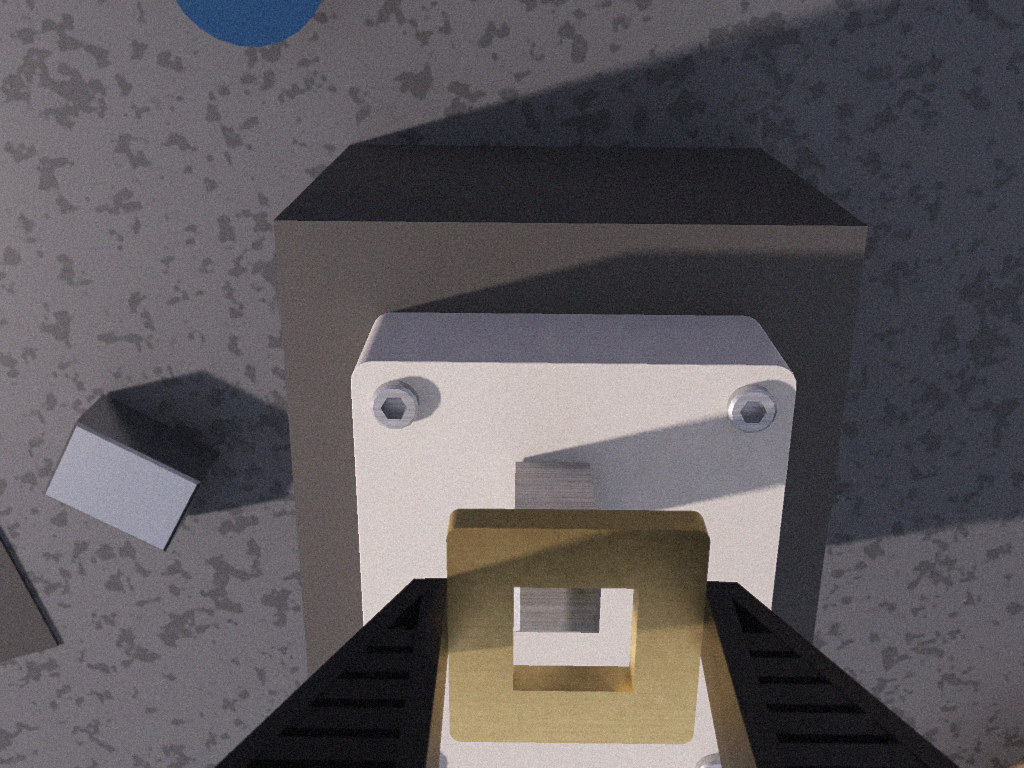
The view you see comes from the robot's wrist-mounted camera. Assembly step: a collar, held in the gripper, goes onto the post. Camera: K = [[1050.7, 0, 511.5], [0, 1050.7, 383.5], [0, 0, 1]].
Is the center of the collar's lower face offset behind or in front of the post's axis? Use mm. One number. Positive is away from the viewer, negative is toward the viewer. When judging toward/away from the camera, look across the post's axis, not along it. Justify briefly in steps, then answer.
Leading end at [572, 616], post at [557, 599]
Gap along the axis ≈ 6.6 mm
Pushed straight on, it lands at [570, 581]
Its miss has a component of 17.2 px toward the viewer
Scale that way ≈ 8.07 px/mm
Offset = 17.2 / 8.07 = 2.1 mm
=> -2.1
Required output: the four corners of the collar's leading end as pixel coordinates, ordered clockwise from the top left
[448, 506], [704, 509], [686, 717], [452, 714]
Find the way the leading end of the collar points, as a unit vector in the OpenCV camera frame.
[0.01, -0.36, 0.93]
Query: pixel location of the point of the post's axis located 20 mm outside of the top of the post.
[564, 723]
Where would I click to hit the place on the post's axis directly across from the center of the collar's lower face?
[559, 635]
